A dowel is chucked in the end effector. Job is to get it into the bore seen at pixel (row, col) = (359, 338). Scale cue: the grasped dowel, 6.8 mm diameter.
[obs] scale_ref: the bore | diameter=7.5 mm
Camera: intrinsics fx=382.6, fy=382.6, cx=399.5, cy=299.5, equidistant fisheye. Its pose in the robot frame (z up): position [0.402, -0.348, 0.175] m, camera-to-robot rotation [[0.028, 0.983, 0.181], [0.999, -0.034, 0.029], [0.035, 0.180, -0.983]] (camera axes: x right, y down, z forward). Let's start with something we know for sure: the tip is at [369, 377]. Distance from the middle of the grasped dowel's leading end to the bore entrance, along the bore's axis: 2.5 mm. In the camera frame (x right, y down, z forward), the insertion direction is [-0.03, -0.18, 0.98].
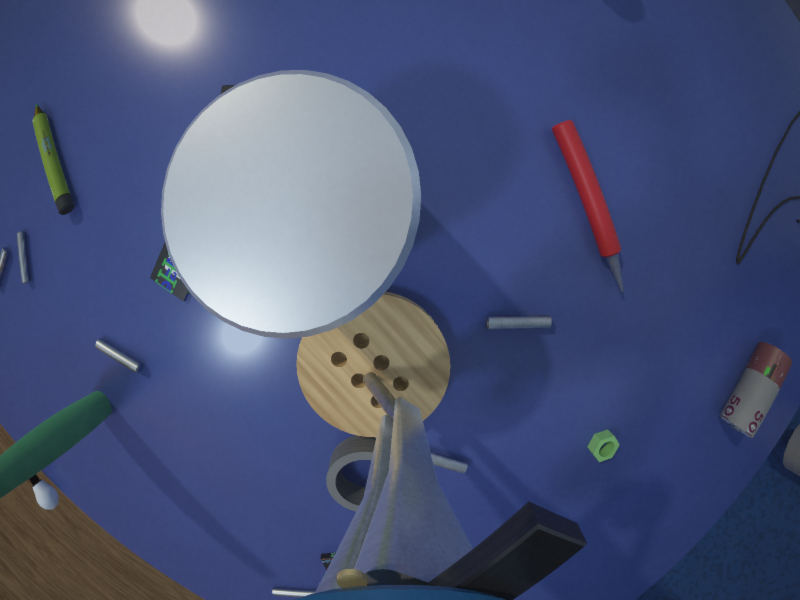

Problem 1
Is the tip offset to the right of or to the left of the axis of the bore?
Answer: right

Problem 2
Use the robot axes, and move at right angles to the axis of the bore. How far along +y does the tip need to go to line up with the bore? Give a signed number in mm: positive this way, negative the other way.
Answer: -13.6

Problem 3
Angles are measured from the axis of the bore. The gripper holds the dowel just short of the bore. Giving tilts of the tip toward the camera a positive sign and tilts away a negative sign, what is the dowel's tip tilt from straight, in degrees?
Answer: +7°

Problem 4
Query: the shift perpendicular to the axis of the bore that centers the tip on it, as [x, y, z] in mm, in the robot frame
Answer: [-8.3, -13.6, 0.0]

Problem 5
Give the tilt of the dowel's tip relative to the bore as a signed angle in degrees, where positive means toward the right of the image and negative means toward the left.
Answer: -28°

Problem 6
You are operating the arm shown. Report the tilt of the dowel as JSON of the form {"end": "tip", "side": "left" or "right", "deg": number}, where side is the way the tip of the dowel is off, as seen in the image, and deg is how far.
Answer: {"end": "tip", "side": "left", "deg": 28}

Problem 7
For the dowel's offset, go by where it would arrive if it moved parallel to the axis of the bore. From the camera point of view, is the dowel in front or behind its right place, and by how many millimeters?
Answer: Behind, 4.3 mm

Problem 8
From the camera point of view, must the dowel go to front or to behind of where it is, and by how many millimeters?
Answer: To front, 4.3 mm

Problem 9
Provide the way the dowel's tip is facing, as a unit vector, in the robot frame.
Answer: [-0.22, -0.42, -0.88]

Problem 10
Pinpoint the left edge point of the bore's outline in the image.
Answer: [330, 357]

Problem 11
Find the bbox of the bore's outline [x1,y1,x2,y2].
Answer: [330, 351, 346, 367]

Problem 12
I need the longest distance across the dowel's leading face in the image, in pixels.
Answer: 11 px

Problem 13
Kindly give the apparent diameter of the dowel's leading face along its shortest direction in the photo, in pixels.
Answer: 9 px

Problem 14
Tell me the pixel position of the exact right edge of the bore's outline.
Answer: [346, 361]

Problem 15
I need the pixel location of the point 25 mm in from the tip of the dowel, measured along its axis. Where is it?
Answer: [393, 409]

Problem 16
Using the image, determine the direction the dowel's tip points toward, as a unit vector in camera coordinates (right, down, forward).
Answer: [-0.46, -0.36, 0.81]

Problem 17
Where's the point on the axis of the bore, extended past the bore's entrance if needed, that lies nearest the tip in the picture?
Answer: [338, 361]

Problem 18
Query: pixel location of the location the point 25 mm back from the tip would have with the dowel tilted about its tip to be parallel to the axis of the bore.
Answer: [366, 400]

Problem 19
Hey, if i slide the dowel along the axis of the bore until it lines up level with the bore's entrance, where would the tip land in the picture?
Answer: [369, 375]

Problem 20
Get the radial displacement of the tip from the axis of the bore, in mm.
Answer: 15.9 mm
